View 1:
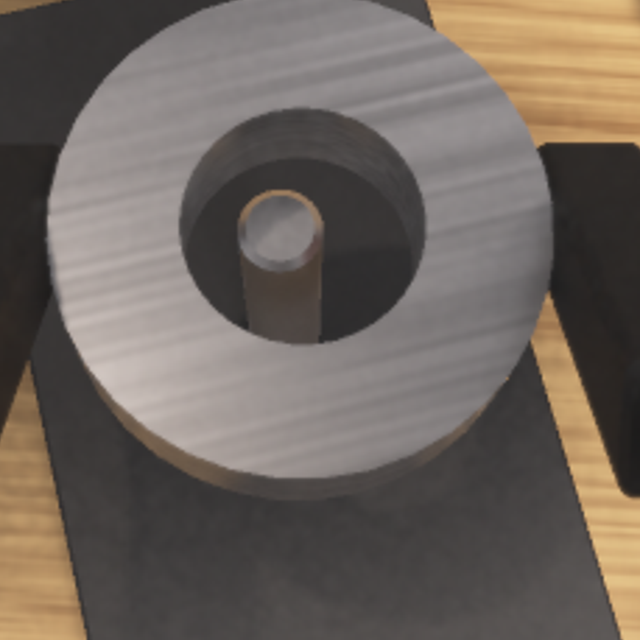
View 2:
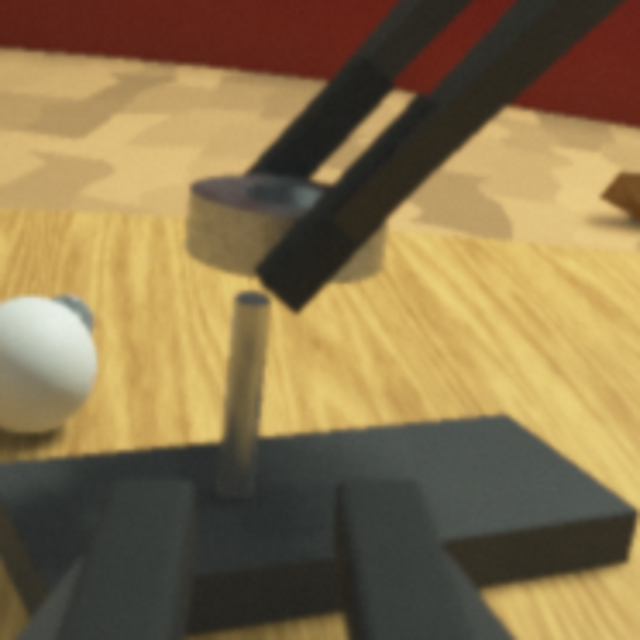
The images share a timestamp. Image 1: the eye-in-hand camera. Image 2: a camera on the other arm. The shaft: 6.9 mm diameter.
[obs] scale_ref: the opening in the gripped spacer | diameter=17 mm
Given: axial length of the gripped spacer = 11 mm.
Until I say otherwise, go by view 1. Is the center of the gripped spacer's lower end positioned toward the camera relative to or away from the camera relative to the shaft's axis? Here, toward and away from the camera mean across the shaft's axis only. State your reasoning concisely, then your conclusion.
View 1: lower end at (299, 265), shaft at (280, 227)
View 2: lower end at (283, 256), shaft at (253, 295)
Let g be the gap along the axis, d the offset away from view 1's camera, and s the offset to the right in view 1
s ≈ 1.4 mm
In view 1 it looks -2.9 mm out along the axis: 0.29 g + 0.96 d - 0.02 s = -2.9
In view 2 it looks 7.2 mm out along the axis: 0.95 g - 0.06 d + 0.3 s = 7.2
Solving: g = 6.8 mm, d = -5.1 mm
So: Toward
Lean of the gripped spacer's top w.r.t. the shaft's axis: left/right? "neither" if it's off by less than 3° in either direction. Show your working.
Lower end at (299, 265)
10 mm back along its center line: (302, 227)
If it were straight, that would be at (299, 225)
The difference has a component of 3.9 px right
At about 14.48 px/mm, that's 3.9 / 14.48 = 0.3 mm
Its top leans asin(0.3 / 10) = 2° that way, so its lower end points left
So: neither
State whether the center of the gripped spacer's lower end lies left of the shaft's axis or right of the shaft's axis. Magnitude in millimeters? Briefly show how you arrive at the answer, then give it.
Lower end at (299, 265), shaft at (280, 227)
Gap along the axis ≈ 6.8 mm
Pushed straight on, it lands at (299, 289)
Its miss has a component of 17.7 px right
Scale that way ≈ 12.7 px/mm
Offset = 17.7 / 12.7 = 1.4 mm
So: 1.4 mm right
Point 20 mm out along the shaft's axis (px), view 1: (276, 141)
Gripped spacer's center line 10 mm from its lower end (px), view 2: (289, 200)
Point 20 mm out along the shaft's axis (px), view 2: (264, 183)
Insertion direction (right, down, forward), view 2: [-0.11, 0.90, 0.43]
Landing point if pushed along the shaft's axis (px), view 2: (279, 293)
